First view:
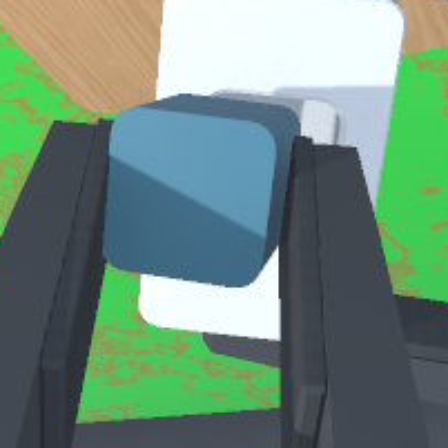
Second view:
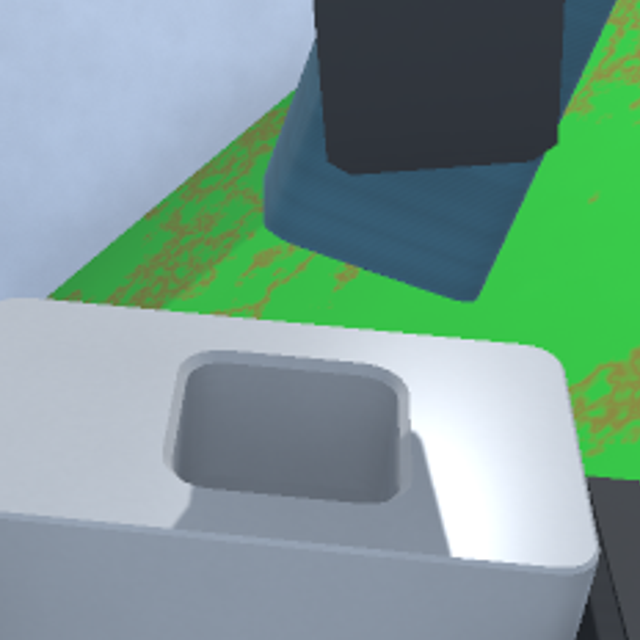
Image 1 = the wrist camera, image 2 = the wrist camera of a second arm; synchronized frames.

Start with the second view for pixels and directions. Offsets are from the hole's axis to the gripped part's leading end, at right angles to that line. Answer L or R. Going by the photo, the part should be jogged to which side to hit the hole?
L

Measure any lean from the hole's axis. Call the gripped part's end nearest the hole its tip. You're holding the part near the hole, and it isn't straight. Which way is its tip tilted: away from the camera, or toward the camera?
toward

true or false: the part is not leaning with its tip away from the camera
true

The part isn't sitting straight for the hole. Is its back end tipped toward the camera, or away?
Away

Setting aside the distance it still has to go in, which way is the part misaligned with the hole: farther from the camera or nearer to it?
Farther

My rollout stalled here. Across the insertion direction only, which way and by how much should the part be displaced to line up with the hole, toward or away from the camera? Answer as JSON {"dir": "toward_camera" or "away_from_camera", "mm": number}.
{"dir": "toward_camera", "mm": 6}

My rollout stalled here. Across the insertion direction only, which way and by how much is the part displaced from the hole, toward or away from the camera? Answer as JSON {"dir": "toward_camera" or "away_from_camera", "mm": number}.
{"dir": "away_from_camera", "mm": 6}

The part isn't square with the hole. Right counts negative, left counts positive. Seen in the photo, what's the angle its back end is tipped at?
-14.5°
